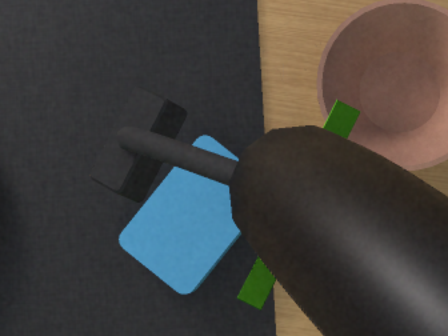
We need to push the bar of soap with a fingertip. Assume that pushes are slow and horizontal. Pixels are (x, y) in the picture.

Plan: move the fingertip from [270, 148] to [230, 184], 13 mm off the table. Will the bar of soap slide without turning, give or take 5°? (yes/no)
yes
